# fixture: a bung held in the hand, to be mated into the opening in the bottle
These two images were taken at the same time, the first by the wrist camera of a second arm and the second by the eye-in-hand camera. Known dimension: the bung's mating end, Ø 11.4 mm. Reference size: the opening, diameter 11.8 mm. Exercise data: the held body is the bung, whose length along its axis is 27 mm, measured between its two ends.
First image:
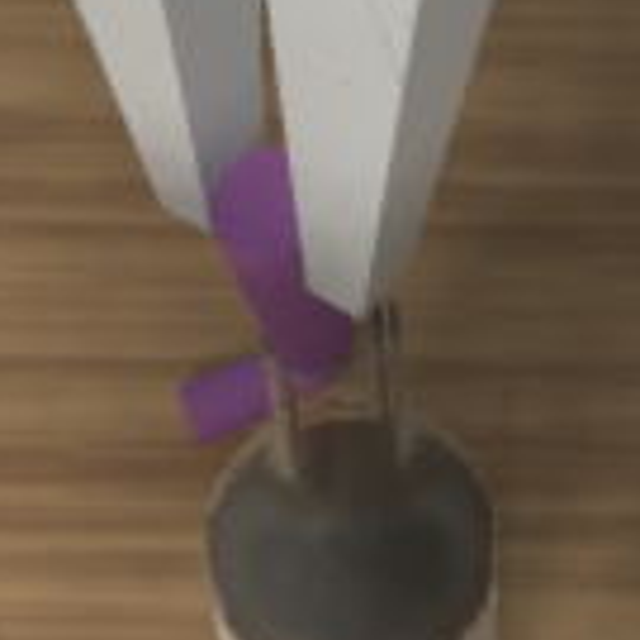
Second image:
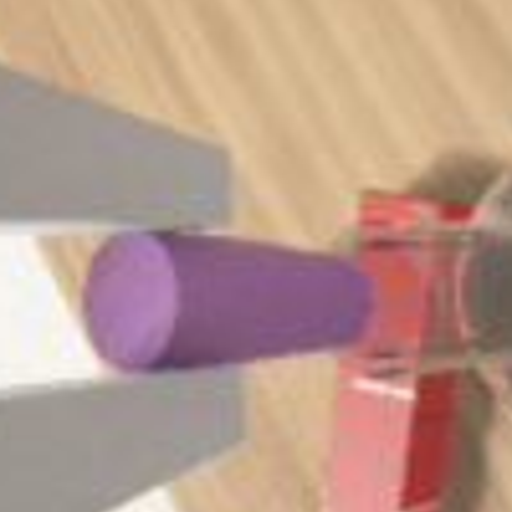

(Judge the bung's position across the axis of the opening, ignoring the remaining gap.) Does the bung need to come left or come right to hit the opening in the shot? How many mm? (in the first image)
Right, 2 mm
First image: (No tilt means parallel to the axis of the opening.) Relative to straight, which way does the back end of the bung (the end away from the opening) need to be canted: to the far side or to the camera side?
Far side
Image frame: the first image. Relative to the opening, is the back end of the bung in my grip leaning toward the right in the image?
No
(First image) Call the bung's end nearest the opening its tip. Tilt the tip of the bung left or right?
Left
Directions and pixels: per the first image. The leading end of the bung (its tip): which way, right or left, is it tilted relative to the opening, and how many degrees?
Right, 6°
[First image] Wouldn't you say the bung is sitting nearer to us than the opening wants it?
Yes
